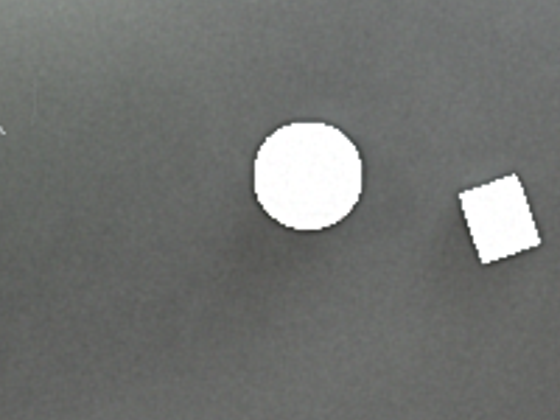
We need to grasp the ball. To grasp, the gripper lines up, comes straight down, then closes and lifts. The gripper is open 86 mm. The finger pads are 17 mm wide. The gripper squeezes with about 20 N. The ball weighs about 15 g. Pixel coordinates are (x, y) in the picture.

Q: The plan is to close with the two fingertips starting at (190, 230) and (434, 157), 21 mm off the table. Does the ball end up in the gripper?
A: Yes.
